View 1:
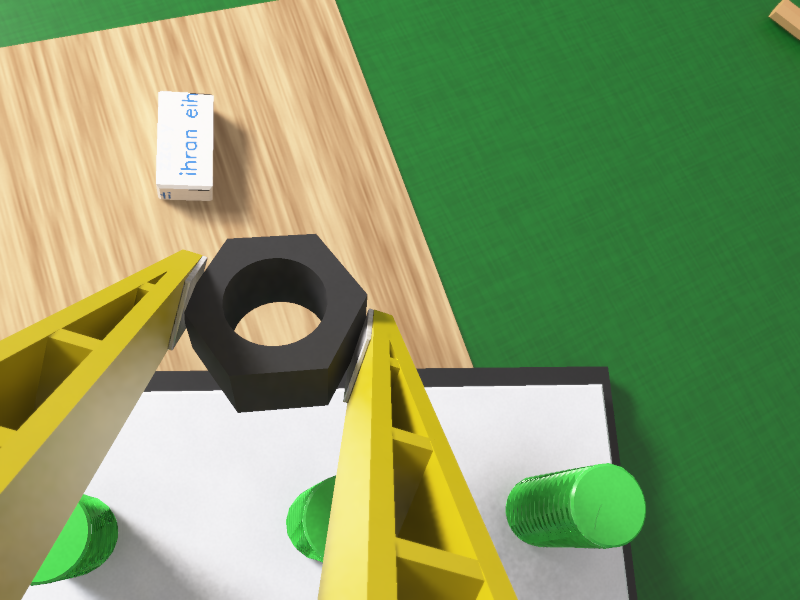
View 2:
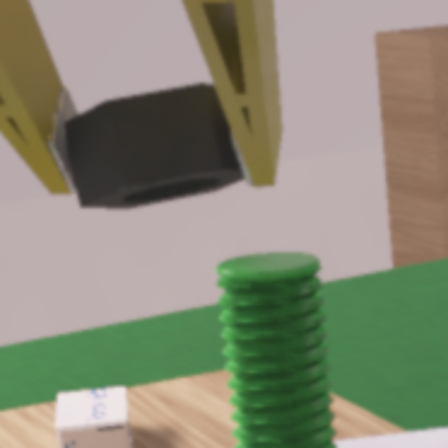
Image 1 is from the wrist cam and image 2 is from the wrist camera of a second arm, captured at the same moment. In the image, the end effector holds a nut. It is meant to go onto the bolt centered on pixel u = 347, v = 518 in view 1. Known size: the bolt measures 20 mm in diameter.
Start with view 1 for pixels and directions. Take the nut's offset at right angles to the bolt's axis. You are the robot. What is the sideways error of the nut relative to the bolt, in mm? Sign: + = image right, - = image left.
-16.8 mm
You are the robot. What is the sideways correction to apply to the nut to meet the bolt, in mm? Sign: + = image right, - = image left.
+16.8 mm
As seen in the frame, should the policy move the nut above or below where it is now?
Below
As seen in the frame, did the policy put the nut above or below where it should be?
Above
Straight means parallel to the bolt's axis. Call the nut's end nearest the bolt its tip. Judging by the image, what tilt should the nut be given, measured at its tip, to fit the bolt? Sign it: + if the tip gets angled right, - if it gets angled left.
-7°
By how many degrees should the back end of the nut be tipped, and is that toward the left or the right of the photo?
7°, toward the right.
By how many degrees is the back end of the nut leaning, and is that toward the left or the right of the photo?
7°, toward the left.
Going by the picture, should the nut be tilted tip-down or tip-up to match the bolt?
tip-up
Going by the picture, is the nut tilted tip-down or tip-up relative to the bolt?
tip-down
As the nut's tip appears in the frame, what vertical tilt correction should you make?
Tip tilted up
